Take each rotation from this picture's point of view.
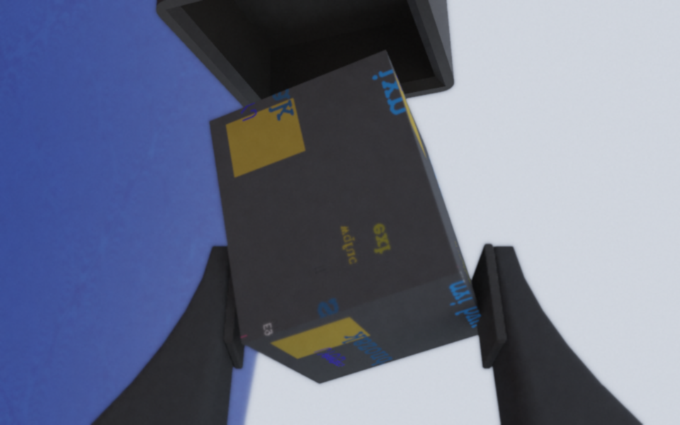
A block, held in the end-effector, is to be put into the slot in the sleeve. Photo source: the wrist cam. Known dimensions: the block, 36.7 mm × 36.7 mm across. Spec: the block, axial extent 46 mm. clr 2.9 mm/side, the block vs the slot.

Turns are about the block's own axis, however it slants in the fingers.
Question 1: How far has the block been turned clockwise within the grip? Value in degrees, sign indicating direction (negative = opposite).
-19
